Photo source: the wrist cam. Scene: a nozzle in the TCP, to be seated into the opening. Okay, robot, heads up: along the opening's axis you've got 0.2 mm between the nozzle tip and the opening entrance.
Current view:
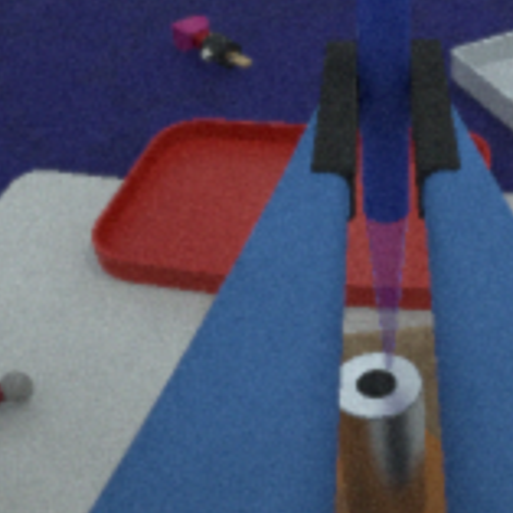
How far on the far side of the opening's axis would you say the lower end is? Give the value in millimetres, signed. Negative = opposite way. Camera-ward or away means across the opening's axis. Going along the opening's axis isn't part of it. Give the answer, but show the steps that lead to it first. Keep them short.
Lower end at (388, 367), opening at (376, 383)
Gap along the axis ≈ 0.2 mm
Pushed straight in, it lands at (388, 368)
Its miss has a component of 14.9 px away from the camera
Scale that way ≈ 3.56 px/mm
Offset = 14.9 / 3.56 = 4.2 mm
=> 4.2
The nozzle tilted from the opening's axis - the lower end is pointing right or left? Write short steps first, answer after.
Lower end at (388, 367)
50 mm back along its center line: (385, 171)
If it were straight, that would be at (374, 172)
The difference has a component of 11.4 px right
At about 5.93 px/mm, that's 11.4 / 5.93 = 1.9 mm
Its rear end leans asin(1.9 / 50) = 2° that way, so its lower end points left
=> left
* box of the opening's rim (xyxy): [355, 369, 397, 398]
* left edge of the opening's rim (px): (355, 385)
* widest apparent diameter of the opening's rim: 42 px
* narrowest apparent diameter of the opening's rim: 29 px
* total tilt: 2 degrees
